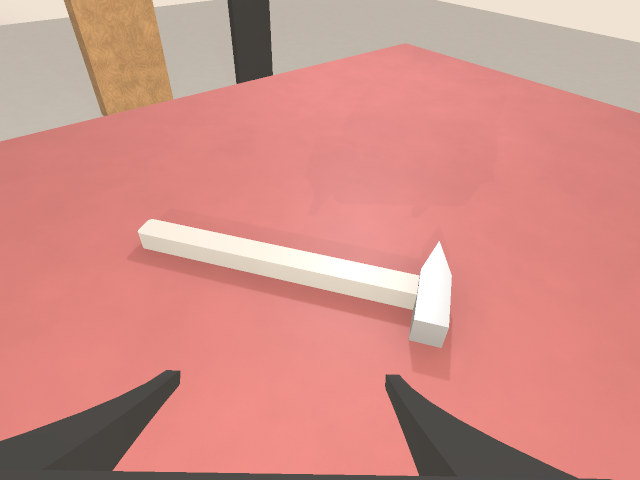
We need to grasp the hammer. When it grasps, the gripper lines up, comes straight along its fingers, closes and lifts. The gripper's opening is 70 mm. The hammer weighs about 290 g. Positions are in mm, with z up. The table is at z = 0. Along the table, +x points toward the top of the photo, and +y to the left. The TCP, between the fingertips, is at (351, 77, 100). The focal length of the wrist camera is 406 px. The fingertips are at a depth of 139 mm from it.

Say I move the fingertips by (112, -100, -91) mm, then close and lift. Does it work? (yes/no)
yes

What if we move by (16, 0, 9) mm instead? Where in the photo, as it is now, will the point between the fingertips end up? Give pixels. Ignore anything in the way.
(285, 324)

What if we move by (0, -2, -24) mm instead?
(291, 411)

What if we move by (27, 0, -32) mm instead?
(289, 362)

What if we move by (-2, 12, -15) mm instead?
(250, 405)

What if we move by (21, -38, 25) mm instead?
(394, 283)

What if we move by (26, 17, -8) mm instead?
(245, 330)

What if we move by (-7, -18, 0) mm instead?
(336, 399)
